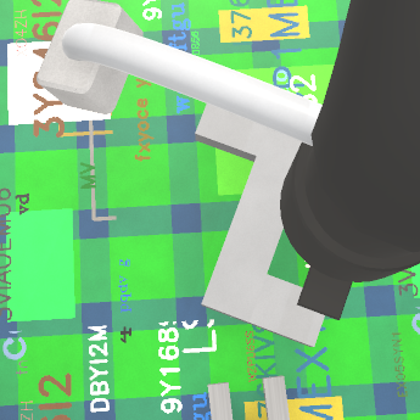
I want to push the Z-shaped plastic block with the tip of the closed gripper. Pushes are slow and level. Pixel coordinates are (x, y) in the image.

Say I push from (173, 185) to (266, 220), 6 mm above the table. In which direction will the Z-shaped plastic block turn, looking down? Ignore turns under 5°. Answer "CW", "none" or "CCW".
none
